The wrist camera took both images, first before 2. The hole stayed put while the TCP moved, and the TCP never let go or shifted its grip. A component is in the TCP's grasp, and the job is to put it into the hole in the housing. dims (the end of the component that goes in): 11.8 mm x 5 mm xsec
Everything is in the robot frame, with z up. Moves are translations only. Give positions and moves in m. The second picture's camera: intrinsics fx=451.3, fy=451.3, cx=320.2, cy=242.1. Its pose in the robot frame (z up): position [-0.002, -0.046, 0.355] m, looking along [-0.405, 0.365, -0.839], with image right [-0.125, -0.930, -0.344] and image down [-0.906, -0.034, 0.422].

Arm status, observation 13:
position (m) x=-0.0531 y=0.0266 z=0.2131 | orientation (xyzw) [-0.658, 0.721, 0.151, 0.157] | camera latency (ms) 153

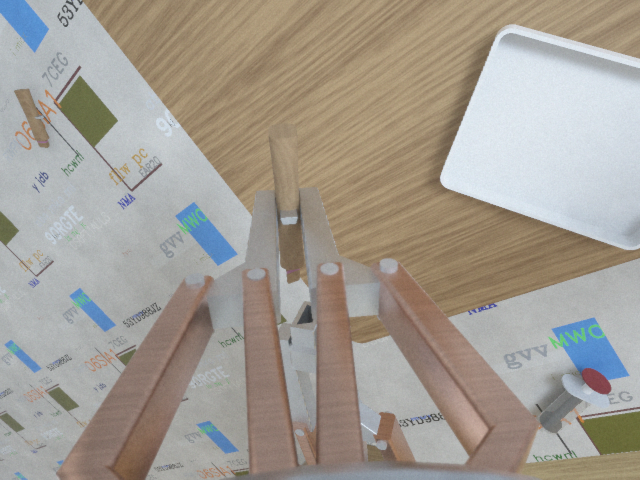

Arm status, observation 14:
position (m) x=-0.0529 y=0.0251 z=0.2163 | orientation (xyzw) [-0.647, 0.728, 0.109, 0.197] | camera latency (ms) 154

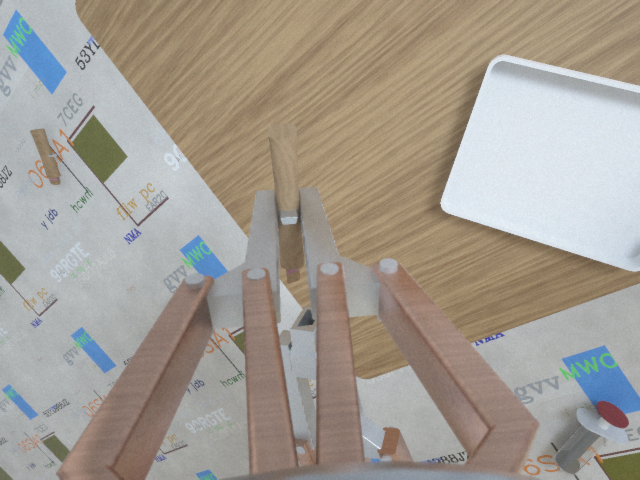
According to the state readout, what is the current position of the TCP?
x=-0.0529 y=0.0251 z=0.2163
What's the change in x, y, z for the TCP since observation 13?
x=0.0002 y=-0.0015 z=0.0032
